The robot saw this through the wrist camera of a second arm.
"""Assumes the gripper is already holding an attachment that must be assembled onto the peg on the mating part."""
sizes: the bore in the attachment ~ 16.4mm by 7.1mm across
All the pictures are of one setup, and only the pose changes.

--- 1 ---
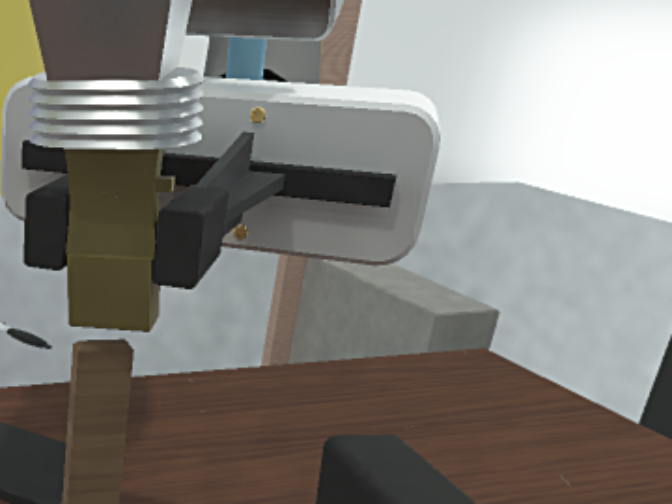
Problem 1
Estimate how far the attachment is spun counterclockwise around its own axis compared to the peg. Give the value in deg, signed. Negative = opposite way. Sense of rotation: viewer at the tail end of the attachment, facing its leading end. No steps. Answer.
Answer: -29
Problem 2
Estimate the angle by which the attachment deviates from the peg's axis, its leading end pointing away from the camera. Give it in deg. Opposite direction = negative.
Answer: 3
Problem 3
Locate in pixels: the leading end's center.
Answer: (114, 320)

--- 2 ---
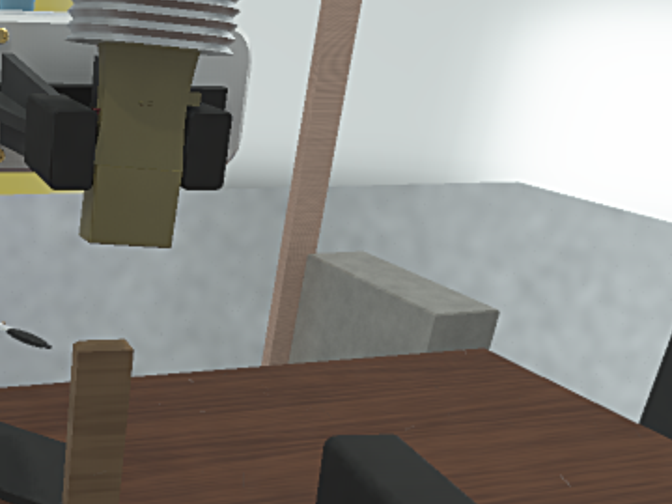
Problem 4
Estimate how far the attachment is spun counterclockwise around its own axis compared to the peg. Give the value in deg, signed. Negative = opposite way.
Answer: -1
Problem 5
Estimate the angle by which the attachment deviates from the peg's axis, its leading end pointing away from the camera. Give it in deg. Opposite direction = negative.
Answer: -6
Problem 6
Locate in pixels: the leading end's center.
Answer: (124, 242)

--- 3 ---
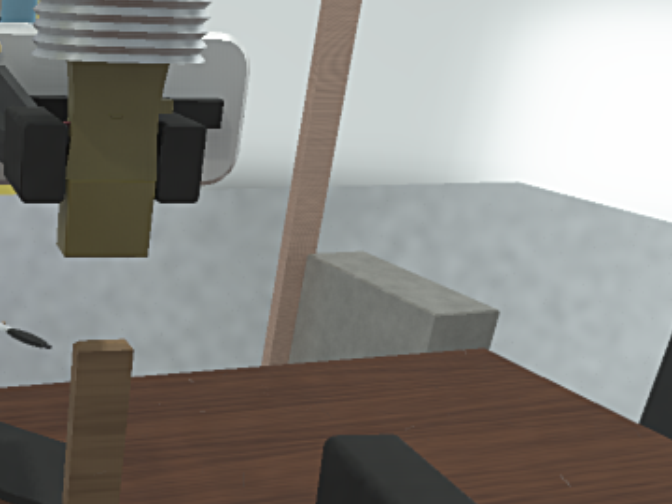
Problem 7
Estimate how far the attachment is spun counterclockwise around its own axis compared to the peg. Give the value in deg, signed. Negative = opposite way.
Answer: -3
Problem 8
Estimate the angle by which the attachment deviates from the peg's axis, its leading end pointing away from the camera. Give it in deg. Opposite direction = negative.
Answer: 1
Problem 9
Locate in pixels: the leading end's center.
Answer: (101, 251)

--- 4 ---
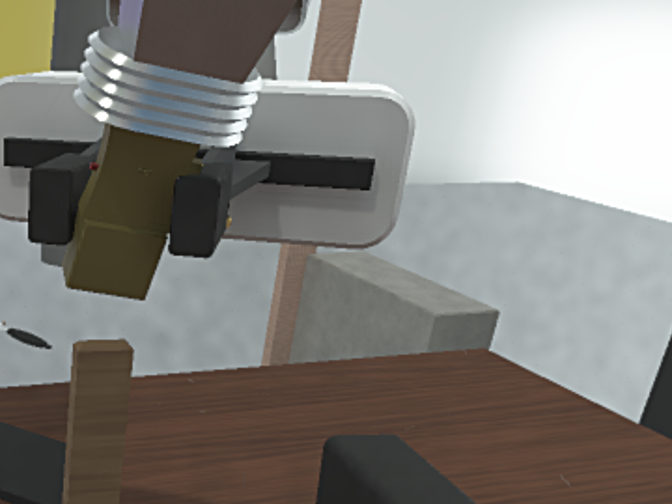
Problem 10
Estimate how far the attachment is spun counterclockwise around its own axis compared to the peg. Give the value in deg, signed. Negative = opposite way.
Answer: -5
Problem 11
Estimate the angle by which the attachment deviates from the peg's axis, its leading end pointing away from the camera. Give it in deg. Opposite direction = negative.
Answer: 13
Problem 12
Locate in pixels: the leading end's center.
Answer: (102, 282)

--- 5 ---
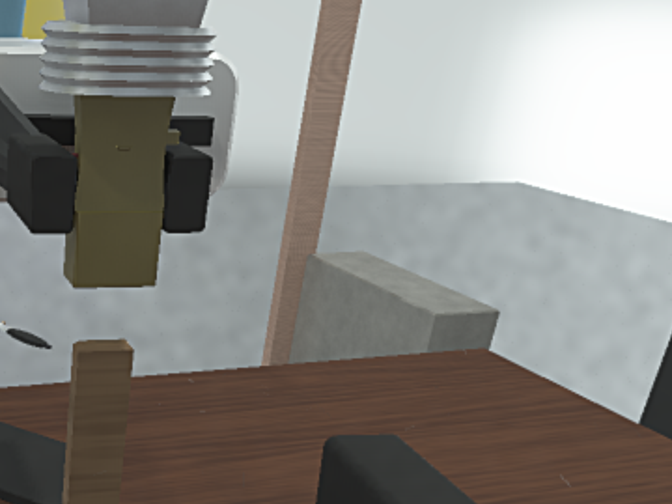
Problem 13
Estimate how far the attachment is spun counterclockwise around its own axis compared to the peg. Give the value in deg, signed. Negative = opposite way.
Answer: 0
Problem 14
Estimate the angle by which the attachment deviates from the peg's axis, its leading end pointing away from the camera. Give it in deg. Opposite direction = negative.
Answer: 0
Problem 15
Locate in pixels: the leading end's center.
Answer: (108, 280)

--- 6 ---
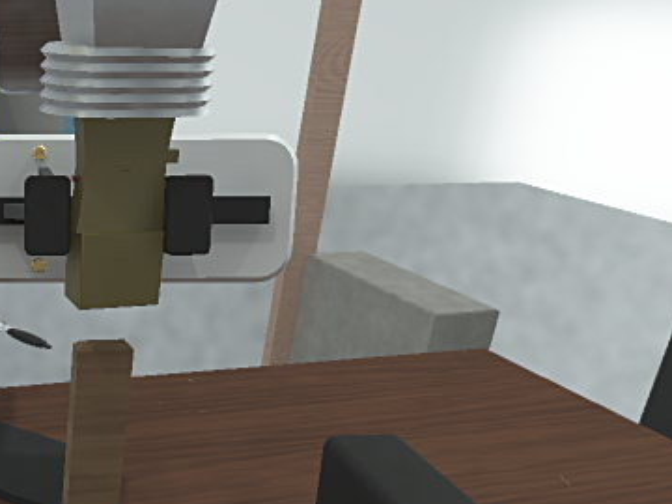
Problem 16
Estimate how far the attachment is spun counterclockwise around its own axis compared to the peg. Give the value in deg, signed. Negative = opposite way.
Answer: 5
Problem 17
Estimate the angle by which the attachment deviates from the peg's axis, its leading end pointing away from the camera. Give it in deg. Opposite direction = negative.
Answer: 0
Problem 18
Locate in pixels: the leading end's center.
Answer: (110, 300)
